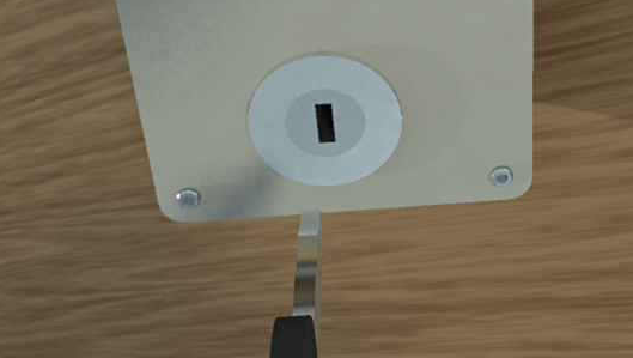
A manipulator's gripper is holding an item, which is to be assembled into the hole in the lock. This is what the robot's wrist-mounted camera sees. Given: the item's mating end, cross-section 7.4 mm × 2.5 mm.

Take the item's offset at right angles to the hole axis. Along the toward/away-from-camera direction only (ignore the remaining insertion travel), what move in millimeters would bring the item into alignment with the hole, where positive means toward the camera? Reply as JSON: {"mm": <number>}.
{"mm": -7.6}
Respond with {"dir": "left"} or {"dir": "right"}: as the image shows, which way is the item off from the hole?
{"dir": "left"}
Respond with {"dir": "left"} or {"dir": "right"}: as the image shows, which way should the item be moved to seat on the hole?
{"dir": "right"}
